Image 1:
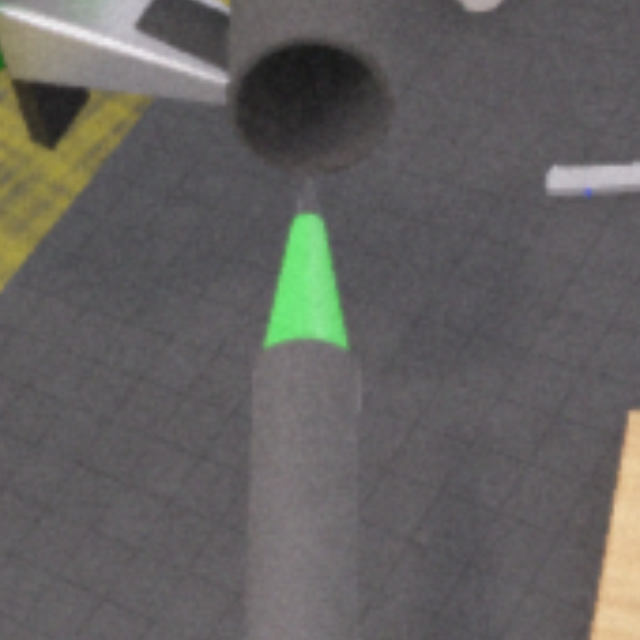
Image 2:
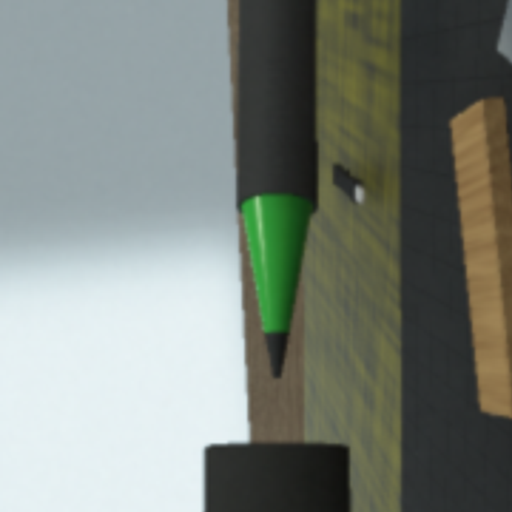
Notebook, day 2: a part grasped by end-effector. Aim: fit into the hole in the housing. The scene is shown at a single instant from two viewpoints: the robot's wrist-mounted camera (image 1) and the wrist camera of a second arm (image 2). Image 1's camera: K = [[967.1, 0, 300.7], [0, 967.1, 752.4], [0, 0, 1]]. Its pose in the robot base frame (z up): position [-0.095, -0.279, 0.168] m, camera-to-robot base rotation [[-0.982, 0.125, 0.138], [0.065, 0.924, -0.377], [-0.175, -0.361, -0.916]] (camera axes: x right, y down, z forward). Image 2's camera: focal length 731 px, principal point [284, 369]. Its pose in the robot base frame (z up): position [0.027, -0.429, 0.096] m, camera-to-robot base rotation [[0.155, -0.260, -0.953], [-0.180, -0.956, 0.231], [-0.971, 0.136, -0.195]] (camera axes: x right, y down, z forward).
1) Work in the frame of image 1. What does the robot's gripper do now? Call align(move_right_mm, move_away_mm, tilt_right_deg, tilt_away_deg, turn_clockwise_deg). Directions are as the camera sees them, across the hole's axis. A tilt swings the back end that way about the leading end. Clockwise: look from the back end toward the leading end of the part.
align(0.0, 0.0, 0, 0, 0)
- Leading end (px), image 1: [308, 180]
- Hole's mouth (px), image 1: [309, 112]
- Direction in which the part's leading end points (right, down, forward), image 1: [0.01, -0.98, 0.20]
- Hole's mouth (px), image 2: [277, 446]
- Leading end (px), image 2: [277, 377]
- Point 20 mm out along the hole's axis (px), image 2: [277, 324]
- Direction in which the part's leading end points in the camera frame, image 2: [0.00, 0.99, -0.15]
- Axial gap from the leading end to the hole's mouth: 11.1 mm
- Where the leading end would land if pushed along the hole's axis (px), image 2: [277, 446]
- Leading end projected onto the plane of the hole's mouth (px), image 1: [309, 112]
